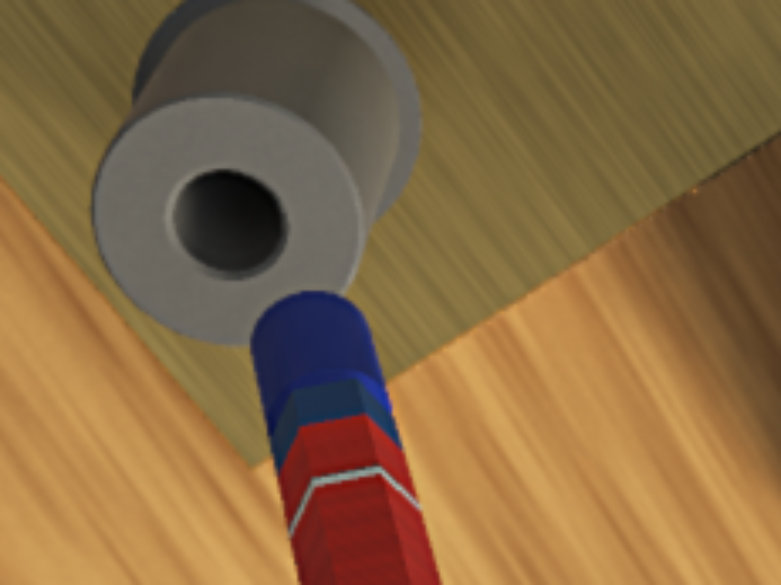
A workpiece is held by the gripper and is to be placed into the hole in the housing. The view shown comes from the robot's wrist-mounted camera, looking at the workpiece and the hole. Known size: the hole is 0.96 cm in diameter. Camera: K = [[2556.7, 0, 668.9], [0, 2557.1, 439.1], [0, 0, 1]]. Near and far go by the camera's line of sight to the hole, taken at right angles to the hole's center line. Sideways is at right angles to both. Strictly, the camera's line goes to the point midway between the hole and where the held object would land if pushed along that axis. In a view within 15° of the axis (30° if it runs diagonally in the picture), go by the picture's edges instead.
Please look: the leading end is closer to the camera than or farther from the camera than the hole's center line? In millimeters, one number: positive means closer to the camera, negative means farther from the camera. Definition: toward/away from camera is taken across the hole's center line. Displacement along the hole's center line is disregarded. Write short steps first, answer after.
Leading end at (309, 335), hole at (226, 223)
Gap along the axis ≈ 34.4 mm
Pushed straight in, it lands at (369, 167)
Its miss has a component of 107.5 px closer to the camera
Scale that way ≈ 10.66 px/mm
Offset = 107.5 / 10.66 = 10.1 mm
=> 10.1
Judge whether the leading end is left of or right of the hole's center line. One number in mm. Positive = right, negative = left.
9.3
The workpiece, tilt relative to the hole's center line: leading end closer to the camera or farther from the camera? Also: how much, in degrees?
0°
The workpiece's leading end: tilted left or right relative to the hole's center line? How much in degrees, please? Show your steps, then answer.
Leading end at (309, 335)
20 mm back along its center line: (347, 489)
If it were straight, that would be at (264, 461)
The difference has a component of 88.0 px right
At about 15.05 px/mm, that's 88.0 / 15.05 = 5.8 mm
Its back end leans asin(5.8 / 20) = 17° that way, so its leading end points left
=> left, 17°
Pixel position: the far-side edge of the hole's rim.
(208, 269)
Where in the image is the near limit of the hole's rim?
(245, 176)
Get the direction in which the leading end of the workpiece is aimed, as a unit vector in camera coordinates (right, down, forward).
[-0.24, -0.55, 0.80]
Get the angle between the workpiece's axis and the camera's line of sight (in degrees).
32°
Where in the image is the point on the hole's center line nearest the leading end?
(144, 398)
